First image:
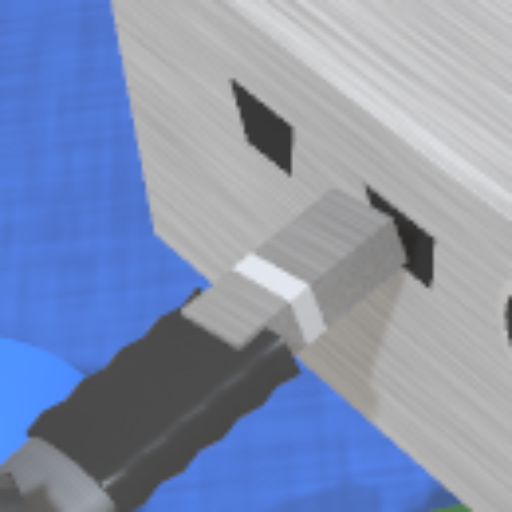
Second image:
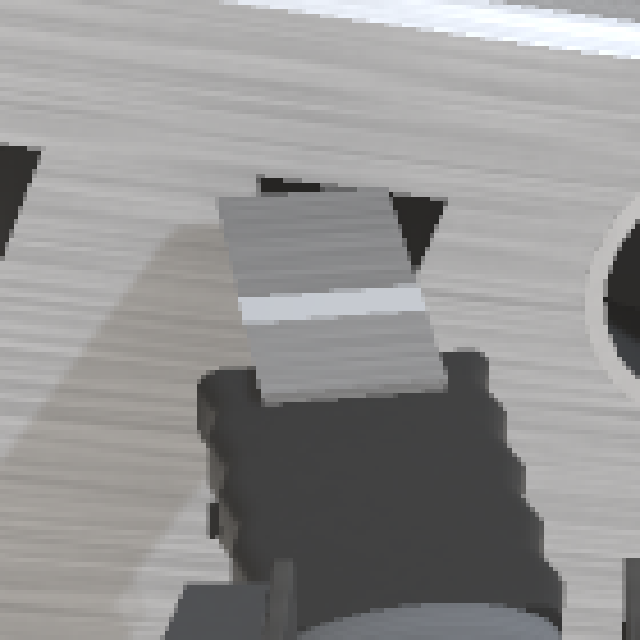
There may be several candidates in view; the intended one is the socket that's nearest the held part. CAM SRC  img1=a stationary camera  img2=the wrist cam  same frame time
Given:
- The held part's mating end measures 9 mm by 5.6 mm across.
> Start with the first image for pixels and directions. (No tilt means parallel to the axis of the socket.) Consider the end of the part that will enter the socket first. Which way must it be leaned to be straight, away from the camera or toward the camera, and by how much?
Away from the camera, 5°
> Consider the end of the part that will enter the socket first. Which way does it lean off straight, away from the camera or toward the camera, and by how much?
Toward the camera, 5°
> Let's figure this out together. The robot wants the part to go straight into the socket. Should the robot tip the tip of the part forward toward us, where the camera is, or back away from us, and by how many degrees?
Back away from us, 5 degrees.
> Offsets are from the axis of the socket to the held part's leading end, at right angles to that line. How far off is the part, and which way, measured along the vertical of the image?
2.3 mm toward the top
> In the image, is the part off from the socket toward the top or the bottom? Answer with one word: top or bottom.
top
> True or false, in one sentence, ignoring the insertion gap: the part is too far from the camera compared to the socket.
True, it is too far from the camera.
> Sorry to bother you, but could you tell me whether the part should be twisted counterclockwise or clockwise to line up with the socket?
Clockwise
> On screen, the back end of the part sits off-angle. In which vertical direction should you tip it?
Up
